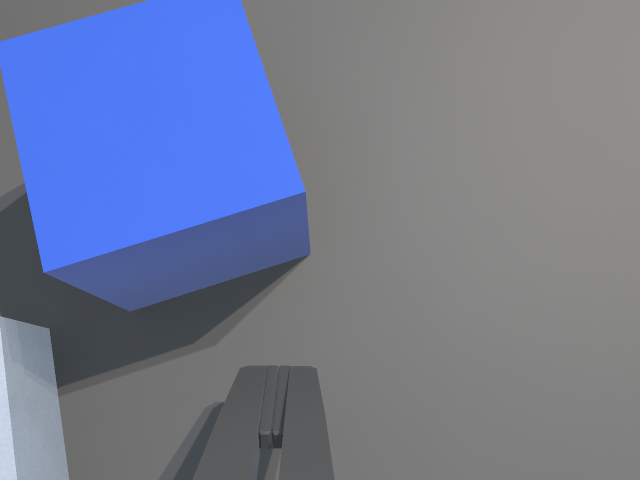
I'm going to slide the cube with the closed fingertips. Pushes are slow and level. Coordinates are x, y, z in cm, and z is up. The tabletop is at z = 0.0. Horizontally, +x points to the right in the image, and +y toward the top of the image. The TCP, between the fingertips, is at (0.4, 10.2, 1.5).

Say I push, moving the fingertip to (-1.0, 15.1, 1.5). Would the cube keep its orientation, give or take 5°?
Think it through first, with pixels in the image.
The push goes from (279, 372) to (224, 176).
In the image, it goes mostly up.
The center of mass is at (175, 163). Projected to the push's height, it's at (184, 178).
The push's line passes right of the center of mass.
Pushing up, right of the center of mass, turns it counterclockwise.
Answer: No.

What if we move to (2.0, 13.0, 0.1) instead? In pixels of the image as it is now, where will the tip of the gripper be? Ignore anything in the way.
(344, 268)
